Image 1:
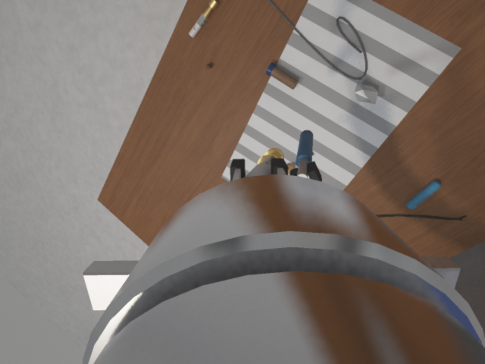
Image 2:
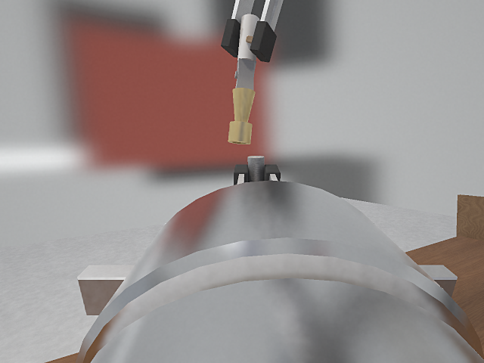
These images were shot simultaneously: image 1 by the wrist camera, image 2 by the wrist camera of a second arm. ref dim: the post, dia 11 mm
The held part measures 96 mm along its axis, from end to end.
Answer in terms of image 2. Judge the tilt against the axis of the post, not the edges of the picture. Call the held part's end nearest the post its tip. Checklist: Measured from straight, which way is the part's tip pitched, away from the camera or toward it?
The tip is pitched 11.4° toward the camera.
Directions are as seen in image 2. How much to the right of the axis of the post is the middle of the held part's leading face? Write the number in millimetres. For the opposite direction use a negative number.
-12.0
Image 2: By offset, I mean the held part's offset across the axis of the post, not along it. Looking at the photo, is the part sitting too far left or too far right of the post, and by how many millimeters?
Too far left, 12.0 mm
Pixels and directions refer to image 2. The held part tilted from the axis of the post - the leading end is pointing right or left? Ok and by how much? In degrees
6.2° left
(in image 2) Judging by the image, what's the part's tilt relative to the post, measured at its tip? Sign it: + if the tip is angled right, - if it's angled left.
-6.2°
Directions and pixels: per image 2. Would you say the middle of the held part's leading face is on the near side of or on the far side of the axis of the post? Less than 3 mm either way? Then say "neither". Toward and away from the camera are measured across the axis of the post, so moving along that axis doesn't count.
Far side
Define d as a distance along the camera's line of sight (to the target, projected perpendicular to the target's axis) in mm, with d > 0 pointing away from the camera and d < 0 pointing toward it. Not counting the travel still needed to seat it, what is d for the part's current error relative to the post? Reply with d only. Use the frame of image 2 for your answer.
34.3
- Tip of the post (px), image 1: (302, 178)
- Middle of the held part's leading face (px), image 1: (275, 157)
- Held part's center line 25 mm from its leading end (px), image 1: (271, 162)
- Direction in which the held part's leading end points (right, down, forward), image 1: [0.23, -0.27, 0.93]
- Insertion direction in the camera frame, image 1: [0.23, -0.48, 0.85]
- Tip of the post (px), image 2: (255, 156)
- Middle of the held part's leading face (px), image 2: (239, 142)
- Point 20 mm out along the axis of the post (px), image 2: (255, 126)
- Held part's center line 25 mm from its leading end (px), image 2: (242, 111)
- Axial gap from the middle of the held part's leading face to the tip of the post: 6.4 mm
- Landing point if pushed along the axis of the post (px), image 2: (239, 151)
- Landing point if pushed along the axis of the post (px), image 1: (275, 154)
